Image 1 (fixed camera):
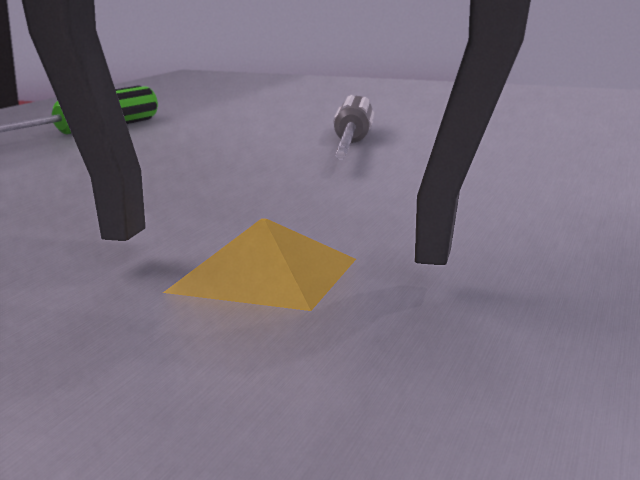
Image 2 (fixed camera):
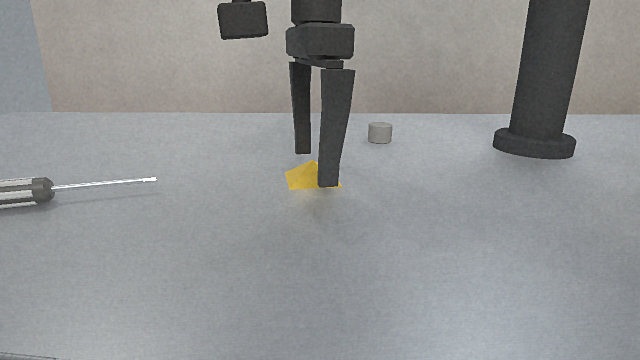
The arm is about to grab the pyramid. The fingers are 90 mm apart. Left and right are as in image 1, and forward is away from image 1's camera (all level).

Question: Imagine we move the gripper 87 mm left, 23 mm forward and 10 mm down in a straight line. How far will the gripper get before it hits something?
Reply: About 34 mm
